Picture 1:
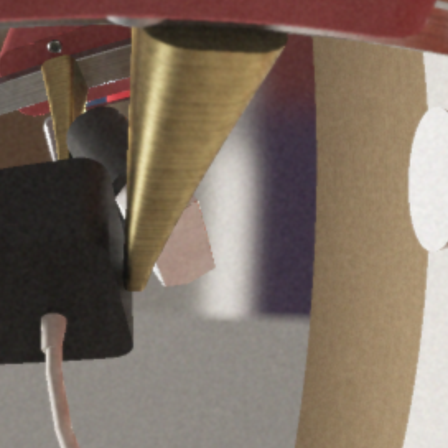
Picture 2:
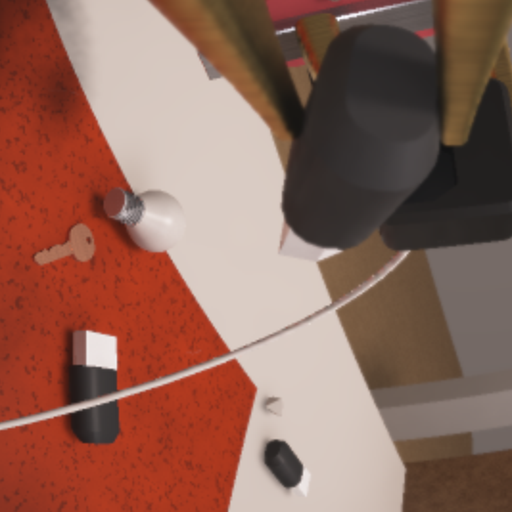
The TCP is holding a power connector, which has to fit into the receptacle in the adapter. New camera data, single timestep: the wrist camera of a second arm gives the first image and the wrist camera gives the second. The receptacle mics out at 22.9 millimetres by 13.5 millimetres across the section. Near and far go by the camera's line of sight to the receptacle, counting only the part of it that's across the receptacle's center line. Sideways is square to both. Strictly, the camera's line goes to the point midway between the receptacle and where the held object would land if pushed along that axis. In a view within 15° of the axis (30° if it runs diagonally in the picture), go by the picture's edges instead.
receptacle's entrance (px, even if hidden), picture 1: (61, 236)
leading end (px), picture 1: (182, 251)
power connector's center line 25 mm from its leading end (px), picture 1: (135, 189)
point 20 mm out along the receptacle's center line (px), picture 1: (67, 168)
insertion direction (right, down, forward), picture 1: [-0.02, 0.76, -0.64]
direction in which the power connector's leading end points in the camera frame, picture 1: [0.35, 0.61, -0.71]
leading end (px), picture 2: (316, 209)
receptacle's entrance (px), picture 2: (423, 154)
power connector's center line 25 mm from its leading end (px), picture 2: (343, 164)
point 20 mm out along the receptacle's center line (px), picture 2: (417, 105)
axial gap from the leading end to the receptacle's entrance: 3.1 mm
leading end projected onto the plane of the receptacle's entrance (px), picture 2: (319, 215)
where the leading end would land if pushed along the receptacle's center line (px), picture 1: (183, 262)
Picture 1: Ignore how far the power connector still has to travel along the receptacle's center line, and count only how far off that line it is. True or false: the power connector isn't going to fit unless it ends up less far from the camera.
True
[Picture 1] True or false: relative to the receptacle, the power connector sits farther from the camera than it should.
True
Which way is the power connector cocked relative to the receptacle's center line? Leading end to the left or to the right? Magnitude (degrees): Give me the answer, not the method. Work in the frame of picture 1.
22° right
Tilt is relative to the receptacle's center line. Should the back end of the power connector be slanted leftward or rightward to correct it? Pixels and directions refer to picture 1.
It should be slanted rightward.
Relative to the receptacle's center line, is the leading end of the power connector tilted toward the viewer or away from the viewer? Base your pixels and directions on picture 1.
toward
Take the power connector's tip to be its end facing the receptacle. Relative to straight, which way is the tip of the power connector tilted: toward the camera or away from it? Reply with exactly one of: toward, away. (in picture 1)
toward
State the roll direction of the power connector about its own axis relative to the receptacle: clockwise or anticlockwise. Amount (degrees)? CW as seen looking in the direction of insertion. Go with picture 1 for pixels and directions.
8° clockwise
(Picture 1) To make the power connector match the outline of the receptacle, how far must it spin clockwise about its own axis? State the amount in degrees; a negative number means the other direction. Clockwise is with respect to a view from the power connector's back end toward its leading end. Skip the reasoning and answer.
-8
